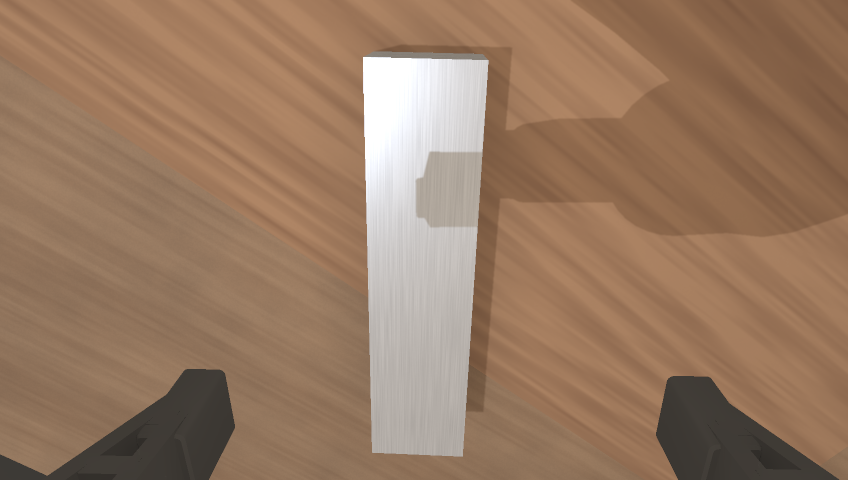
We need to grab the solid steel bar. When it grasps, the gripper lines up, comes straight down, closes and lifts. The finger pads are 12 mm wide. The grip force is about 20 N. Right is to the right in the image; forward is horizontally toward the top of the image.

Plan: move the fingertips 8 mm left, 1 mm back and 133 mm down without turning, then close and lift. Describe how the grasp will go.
It swings in the fingers, since they grip too far from its center of mass.

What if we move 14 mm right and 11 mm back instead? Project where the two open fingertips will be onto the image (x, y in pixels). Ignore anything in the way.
(304, 444) and (718, 452)

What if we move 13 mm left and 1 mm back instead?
(168, 401) and (592, 408)

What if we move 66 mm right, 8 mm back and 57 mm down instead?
(521, 300) and (810, 302)

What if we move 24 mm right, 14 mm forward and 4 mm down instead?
(351, 328) and (794, 333)

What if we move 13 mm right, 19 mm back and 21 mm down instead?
(324, 408) and (669, 414)

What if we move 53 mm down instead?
(298, 278) and (591, 281)

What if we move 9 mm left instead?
(185, 398) and (612, 405)
